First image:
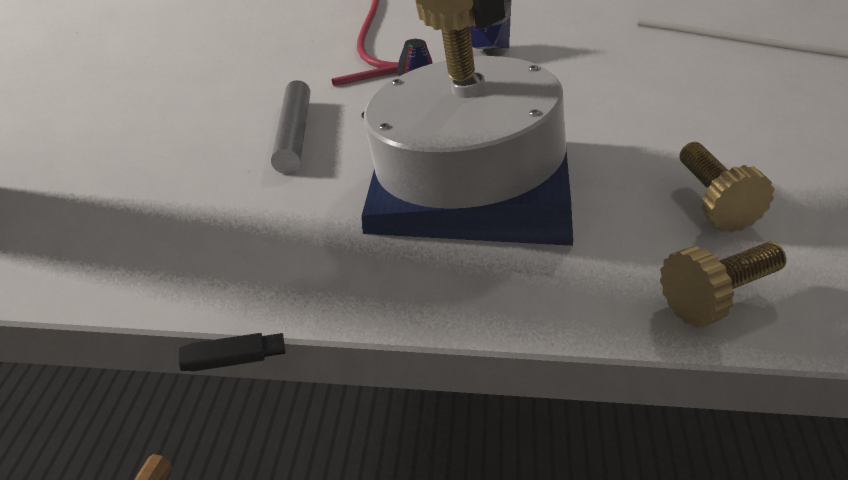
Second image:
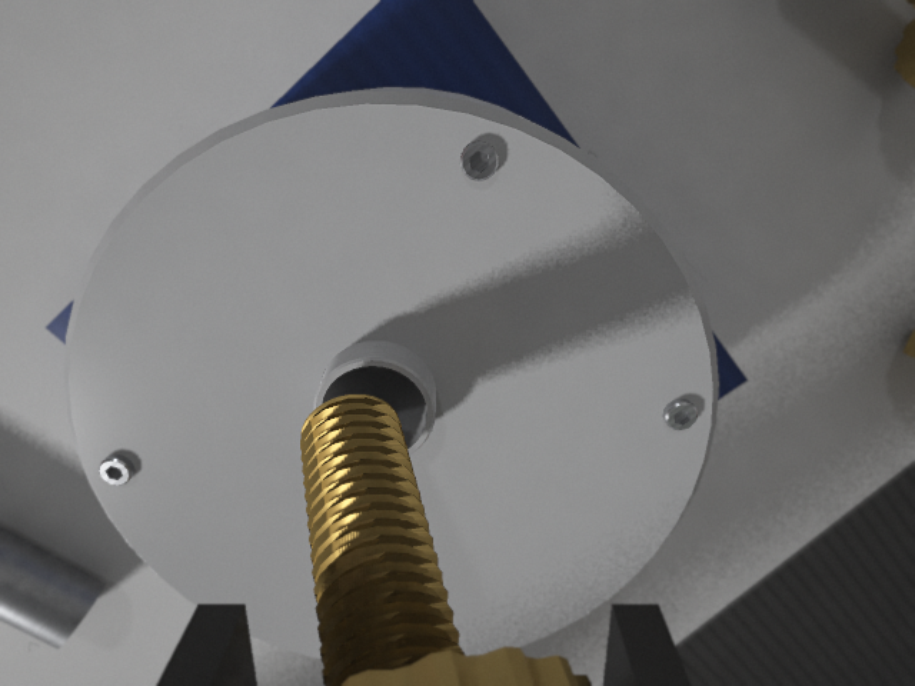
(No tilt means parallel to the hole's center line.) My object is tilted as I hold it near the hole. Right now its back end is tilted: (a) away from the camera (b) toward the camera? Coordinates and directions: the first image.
b
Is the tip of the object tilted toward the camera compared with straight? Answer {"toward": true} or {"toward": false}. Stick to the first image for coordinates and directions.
{"toward": false}
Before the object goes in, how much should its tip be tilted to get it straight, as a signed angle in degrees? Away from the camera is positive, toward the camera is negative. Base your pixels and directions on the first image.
-19°
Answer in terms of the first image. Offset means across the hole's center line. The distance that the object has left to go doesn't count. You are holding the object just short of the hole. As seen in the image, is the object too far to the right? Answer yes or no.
No
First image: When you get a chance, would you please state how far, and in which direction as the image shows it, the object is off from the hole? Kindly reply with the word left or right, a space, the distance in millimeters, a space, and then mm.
left 2.9 mm
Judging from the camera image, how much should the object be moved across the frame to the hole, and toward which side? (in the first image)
2.9 mm toward the right
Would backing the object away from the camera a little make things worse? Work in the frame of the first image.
Yes
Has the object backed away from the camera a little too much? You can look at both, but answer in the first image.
Yes
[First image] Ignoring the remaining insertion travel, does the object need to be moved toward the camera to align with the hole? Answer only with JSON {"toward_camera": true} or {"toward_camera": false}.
{"toward_camera": true}
